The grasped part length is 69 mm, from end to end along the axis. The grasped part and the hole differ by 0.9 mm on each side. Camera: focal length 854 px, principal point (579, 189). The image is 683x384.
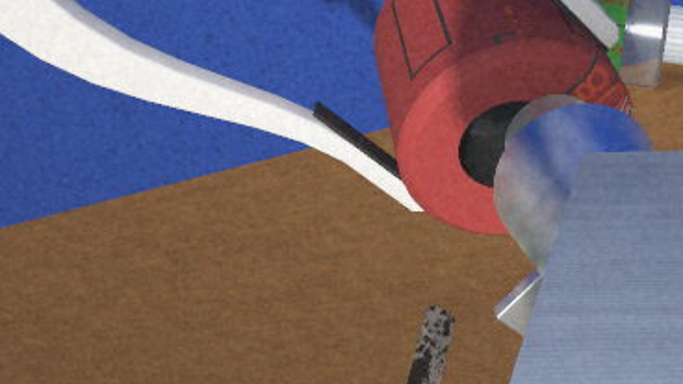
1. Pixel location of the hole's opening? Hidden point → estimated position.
(512, 146)
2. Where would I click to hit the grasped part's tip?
(552, 139)
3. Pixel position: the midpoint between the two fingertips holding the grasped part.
(636, 278)
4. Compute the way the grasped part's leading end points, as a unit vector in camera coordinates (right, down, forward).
[-0.26, -0.47, 0.84]
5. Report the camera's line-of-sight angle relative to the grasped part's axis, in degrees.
29°
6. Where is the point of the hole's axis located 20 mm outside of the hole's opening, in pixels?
(542, 226)
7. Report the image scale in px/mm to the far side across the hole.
4.6
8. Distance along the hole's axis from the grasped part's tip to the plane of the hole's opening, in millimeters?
2.4 mm
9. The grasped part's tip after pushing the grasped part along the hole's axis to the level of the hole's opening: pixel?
(549, 130)
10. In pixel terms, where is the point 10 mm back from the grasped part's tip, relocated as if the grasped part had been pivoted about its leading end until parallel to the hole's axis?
(569, 177)
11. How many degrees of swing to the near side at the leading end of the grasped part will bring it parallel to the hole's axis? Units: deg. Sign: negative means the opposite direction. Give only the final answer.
+12
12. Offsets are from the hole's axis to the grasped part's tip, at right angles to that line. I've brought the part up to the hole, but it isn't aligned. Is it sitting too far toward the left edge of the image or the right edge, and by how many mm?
The right edge, 6.6 mm
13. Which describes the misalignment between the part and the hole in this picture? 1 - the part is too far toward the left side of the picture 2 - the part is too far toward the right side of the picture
2
